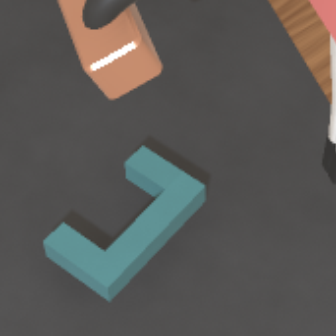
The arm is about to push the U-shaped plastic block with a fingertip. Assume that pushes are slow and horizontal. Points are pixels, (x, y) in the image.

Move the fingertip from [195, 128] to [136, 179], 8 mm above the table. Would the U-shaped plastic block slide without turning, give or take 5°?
No
